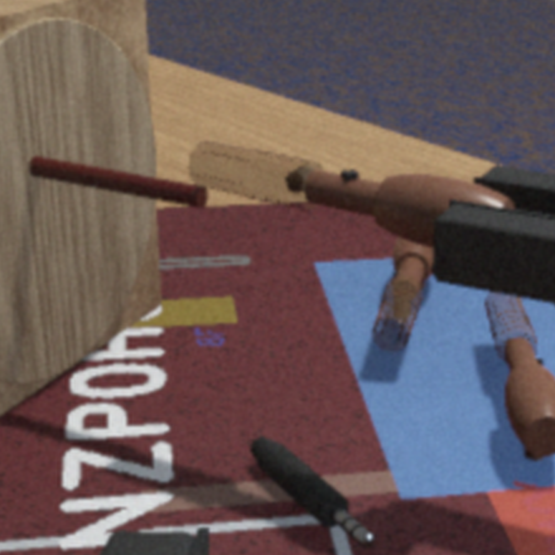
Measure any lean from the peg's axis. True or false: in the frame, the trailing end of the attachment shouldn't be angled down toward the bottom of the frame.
True
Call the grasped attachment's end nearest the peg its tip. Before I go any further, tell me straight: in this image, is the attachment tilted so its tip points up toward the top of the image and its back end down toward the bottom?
Yes
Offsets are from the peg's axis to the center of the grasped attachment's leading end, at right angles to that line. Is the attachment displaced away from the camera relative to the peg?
No
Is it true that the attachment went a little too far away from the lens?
No
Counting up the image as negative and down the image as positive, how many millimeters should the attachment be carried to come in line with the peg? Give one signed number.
+8.0 mm
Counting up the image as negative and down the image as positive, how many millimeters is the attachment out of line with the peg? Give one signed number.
-8.0 mm
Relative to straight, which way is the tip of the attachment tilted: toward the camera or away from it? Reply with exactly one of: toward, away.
away
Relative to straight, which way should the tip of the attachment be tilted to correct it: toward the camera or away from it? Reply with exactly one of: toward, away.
toward
